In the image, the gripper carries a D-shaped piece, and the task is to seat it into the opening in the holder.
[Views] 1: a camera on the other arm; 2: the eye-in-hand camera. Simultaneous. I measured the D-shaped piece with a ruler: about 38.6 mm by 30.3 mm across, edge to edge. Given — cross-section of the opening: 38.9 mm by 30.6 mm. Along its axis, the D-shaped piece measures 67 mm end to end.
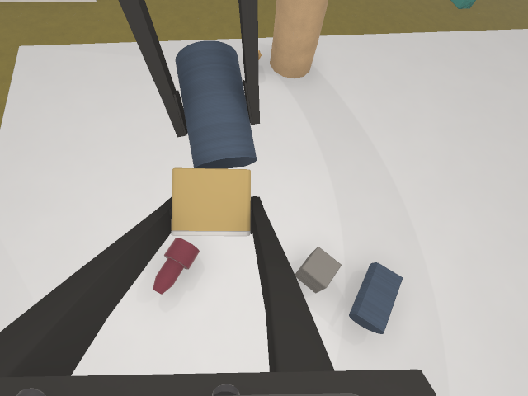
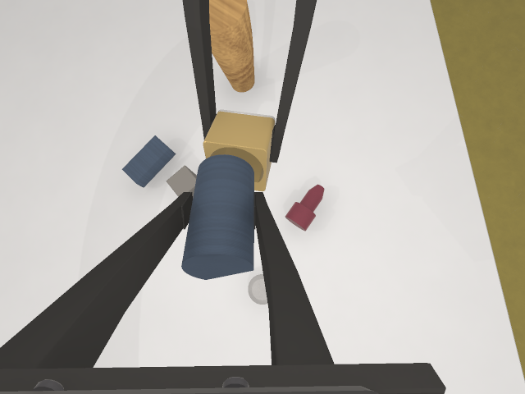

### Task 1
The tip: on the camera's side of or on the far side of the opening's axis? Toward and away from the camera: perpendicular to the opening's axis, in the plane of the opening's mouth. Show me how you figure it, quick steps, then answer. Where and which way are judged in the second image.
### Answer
The second image: tip at (226,174), opening at (236,168)
The first image: tip at (226,165), opening at (216,173)
Let g be the gap along the axis, d the offset away from the second image's camera, and s the offset to the right in the second image
s ≈ -5.0 mm
In the second image it looks 6.0 mm out along the axis: 0.75 g + 0.66 d + 0.01 s = 6.0
In the first image it looks 5.1 mm out along the axis: 0.99 g - 0.1 d - 0.05 s = 5.1
Solving: g = 5.2 mm, d = 3.2 mm
So: Far side
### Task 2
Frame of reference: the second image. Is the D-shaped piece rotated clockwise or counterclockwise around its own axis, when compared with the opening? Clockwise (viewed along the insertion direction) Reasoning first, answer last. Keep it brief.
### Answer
Across its tip, its midline runs from (203,182) to (250,165)
Matched to the opening, that would run from (198,174) to (254,174)
So it's rolled about 27° counterclockwise
So: Counterclockwise
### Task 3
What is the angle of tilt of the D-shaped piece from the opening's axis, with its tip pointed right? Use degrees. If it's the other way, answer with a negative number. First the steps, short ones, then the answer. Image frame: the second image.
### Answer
Tip at (226,174)
50 mm back along its center line: (220,240)
If it were straight, that would be at (203,237)
The difference has a component of 16.8 px right
At about 1.75 px/mm, that's 16.8 / 1.75 = 9.6 mm
Its back end leans asin(9.6 / 50) = 11° that way, so its tip points left
So: -11
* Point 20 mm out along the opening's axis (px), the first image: (216,140)
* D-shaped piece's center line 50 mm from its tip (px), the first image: (212,87)
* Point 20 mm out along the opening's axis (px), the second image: (228,190)
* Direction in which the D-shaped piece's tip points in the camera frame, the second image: [-0.01, -0.81, 0.59]
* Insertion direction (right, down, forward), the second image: [0.18, -0.77, 0.61]
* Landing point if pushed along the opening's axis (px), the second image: (228,169)
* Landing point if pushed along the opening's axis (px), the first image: (225,173)
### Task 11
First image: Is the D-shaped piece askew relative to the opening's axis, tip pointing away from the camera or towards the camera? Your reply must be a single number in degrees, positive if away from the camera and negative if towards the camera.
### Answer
-3
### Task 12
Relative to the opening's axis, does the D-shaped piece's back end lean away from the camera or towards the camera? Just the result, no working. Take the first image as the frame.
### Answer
Away
